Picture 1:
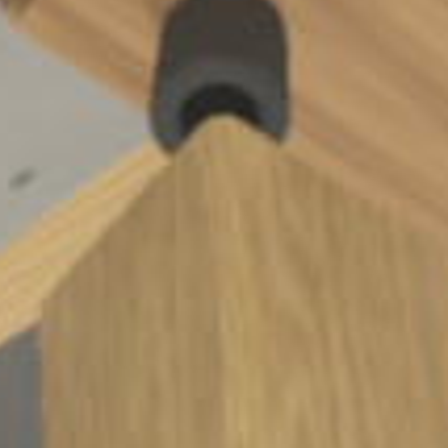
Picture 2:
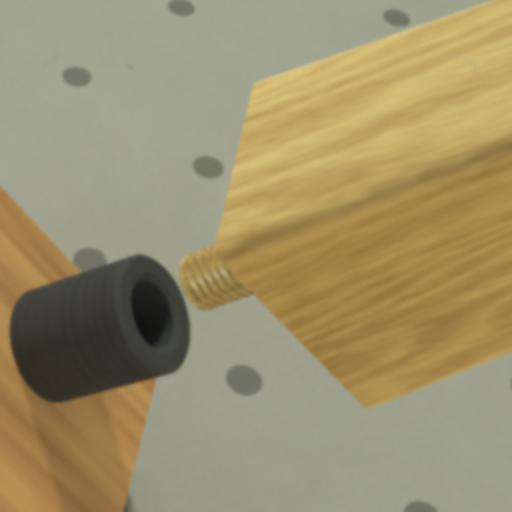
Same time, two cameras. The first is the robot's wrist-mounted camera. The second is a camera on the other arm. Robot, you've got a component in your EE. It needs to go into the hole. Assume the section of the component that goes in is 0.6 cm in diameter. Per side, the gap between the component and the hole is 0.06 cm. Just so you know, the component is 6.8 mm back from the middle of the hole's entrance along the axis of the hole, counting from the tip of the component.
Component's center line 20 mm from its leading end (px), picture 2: [367, 219]
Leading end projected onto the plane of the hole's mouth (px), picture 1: [240, 133]
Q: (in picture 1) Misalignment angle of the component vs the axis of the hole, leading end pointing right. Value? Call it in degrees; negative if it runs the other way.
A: -3
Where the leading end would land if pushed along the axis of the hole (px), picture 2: [143, 299]
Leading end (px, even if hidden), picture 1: [239, 176]
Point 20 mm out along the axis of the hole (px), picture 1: [212, 263]
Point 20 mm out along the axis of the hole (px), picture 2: [324, 262]
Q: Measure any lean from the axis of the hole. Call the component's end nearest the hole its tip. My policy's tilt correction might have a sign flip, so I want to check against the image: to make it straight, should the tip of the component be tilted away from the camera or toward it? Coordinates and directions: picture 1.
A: The tip should be tilted away from the camera.
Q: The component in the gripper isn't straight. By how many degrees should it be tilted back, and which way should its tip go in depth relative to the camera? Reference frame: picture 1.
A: 2°, tip away from the camera
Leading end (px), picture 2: [196, 283]
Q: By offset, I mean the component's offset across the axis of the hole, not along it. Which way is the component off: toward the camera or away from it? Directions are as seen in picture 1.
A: Away from the camera, 1.3 mm.
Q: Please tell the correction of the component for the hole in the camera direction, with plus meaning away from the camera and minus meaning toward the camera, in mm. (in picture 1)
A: -1.3 mm
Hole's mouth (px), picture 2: [156, 312]
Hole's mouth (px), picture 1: [219, 120]
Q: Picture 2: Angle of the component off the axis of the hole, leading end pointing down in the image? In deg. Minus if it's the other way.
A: 3
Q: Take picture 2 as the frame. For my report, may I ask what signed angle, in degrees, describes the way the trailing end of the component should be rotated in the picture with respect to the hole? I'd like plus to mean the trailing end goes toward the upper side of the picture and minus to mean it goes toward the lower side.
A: -3°
